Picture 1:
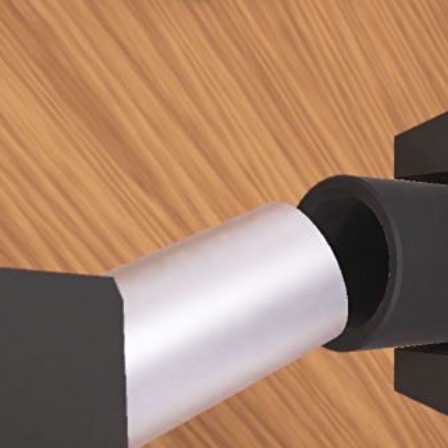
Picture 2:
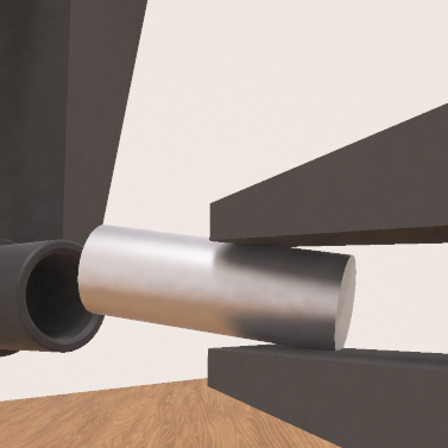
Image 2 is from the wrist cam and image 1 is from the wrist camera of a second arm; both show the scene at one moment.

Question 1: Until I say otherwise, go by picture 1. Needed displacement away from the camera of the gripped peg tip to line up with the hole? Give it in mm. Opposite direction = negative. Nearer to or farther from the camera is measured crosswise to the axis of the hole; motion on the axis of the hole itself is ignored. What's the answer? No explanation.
4.3

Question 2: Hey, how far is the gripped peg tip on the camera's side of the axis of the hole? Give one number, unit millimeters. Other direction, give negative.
4.3

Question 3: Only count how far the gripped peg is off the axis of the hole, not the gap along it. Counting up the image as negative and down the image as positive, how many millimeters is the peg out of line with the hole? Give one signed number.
+0.8 mm

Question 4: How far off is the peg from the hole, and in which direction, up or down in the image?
0.8 mm down

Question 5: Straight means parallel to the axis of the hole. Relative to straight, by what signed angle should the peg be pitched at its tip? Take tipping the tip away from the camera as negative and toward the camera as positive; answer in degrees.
-10°

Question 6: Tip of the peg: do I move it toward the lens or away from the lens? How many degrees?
Away from the lens, 10°

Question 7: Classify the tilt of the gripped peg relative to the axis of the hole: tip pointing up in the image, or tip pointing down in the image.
up

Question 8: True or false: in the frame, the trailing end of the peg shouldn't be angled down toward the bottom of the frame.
True
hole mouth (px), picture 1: [335, 263]
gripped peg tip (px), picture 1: [300, 271]
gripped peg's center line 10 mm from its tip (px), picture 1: [212, 314]
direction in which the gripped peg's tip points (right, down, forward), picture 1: [0.75, -0.39, 0.54]
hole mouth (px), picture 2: [65, 296]
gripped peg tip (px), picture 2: [100, 269]
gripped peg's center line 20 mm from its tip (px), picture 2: [215, 285]
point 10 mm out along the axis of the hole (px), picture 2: [103, 295]
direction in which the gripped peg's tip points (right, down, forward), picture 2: [-0.93, -0.14, 0.33]
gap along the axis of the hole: 8.5 mm
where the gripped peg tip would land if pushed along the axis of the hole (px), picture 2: [68, 271]
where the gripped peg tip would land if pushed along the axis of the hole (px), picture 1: [362, 270]

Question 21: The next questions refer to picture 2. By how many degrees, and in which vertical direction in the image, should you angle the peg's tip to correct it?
10° down
